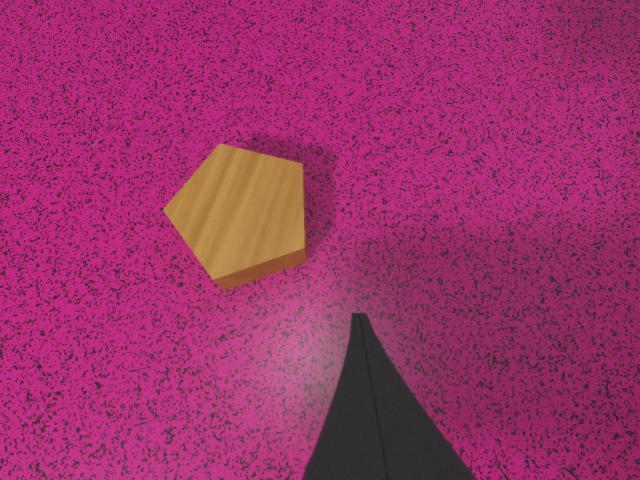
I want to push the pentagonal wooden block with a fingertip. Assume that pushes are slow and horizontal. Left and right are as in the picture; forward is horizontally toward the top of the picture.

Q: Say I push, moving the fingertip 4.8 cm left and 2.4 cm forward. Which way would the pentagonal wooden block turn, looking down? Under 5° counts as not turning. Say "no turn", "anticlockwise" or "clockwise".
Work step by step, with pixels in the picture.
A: The push goes from (358, 327) to (234, 265).
In the picture, it goes mostly left.
The center of mass is at (244, 215).
The push's line passes below the center of mass.
Pushing left, below the center of mass, turns it clockwise.
Answer: clockwise

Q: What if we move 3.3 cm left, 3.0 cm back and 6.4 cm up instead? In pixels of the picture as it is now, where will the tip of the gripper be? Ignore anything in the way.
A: (223, 430)

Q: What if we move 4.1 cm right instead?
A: (469, 326)

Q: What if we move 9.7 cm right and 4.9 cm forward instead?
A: (594, 205)
